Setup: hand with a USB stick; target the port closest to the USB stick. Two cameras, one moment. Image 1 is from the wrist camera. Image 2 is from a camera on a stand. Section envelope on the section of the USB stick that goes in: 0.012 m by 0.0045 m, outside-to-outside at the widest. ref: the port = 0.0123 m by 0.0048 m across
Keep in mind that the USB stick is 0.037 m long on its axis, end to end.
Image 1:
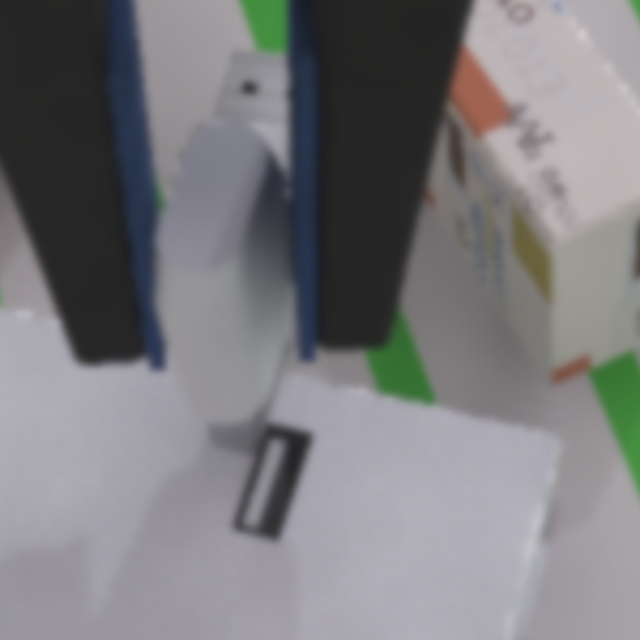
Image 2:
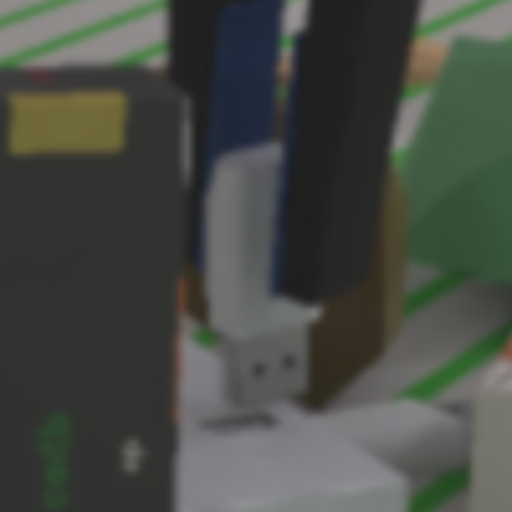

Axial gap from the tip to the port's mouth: 1.5 mm
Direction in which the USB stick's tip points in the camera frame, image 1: [0.15, 0.36, 0.92]
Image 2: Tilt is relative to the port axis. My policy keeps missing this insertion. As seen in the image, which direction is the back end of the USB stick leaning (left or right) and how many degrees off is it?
Left, 6 degrees
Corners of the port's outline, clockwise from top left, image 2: (194, 422), (264, 412), (283, 424), (212, 435)
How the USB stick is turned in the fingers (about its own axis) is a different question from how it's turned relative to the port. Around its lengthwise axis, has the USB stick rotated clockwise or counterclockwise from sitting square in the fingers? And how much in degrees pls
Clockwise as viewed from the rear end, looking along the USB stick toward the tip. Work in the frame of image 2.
19° clockwise
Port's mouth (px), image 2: (238, 423)
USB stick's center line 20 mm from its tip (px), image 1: (232, 299)
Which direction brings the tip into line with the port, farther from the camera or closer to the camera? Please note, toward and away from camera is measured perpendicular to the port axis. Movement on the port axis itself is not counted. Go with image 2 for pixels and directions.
Closer
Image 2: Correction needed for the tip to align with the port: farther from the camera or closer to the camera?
Closer
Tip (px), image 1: (251, 397)
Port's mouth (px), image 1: (273, 480)
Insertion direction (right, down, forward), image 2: [-0.07, 0.97, 0.21]
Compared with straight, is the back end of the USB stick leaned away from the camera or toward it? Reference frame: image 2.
Toward the camera
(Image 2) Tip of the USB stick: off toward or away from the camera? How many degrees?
Away, 3°
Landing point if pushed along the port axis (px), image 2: (264, 406)
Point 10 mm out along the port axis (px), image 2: (244, 358)
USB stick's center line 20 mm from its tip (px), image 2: (264, 269)
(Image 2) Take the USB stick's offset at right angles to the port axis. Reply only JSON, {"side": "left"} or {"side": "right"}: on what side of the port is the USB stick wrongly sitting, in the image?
{"side": "right"}
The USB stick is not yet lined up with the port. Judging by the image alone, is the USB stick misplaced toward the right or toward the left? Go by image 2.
Toward the right
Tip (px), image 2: (265, 396)
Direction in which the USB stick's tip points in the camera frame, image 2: [0.03, 0.97, 0.25]
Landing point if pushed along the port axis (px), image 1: (252, 405)
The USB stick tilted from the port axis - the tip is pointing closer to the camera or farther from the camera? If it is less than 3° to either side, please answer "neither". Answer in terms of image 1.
Farther
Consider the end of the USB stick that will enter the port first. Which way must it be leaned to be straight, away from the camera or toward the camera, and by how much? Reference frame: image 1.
Toward the camera, 6°
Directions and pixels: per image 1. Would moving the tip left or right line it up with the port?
Right
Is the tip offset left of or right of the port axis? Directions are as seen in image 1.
Left
